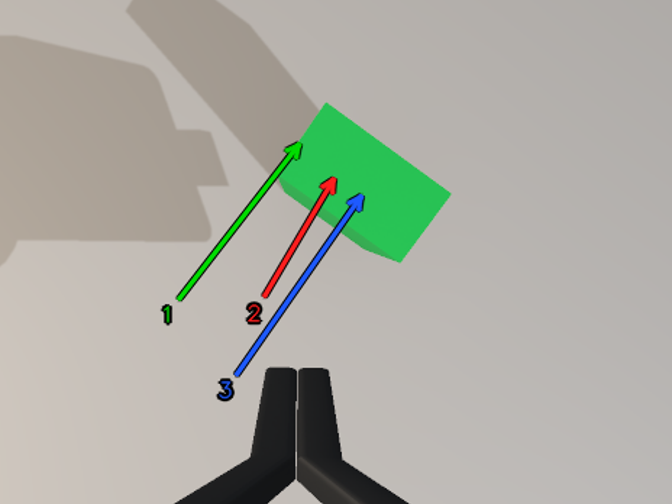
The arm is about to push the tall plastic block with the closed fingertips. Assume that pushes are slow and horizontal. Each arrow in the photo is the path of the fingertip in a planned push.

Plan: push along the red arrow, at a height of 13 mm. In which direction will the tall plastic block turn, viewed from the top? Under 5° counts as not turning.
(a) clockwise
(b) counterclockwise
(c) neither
a
